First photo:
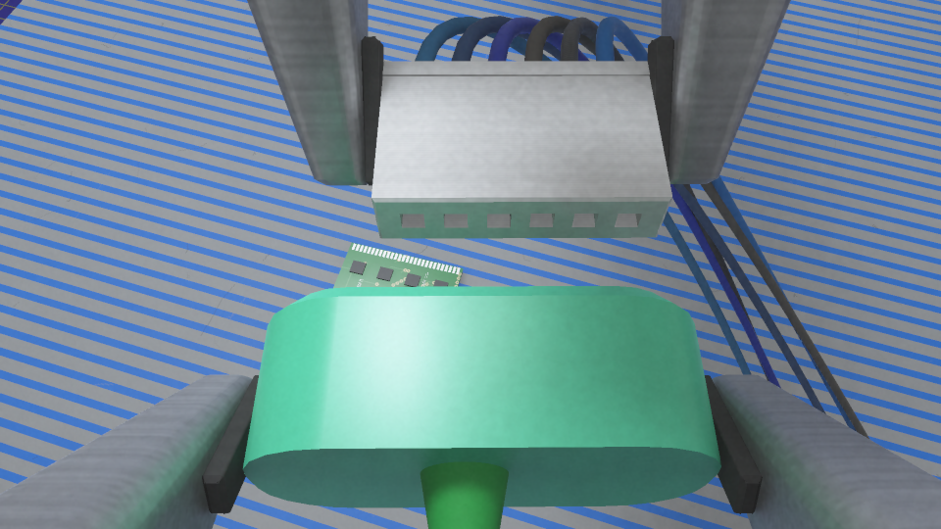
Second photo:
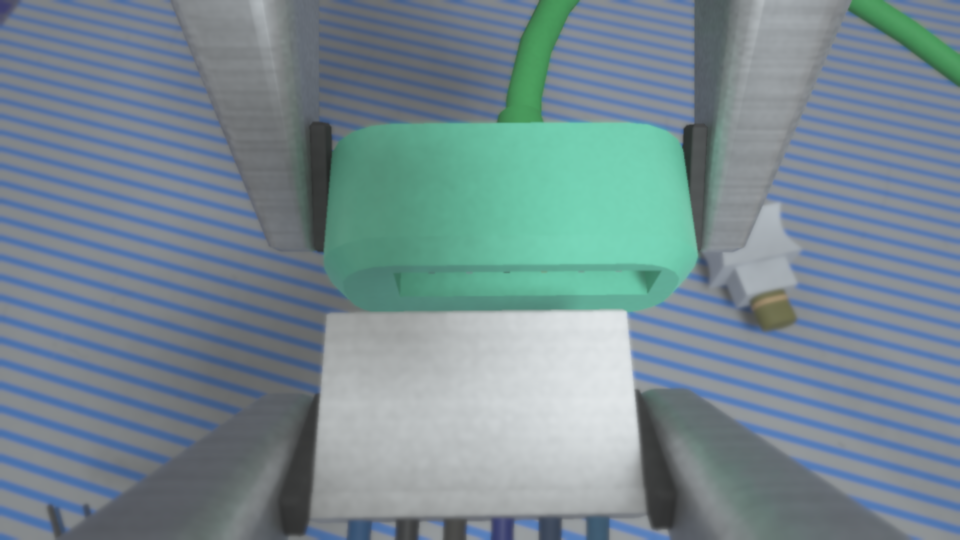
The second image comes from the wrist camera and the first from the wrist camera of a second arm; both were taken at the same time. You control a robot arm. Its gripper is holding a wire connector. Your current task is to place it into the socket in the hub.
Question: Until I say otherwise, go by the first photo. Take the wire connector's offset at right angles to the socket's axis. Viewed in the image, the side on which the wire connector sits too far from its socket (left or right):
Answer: Right
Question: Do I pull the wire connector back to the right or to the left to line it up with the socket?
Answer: left
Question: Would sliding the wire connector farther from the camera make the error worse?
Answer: No
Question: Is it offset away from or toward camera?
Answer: Toward
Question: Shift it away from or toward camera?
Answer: Away
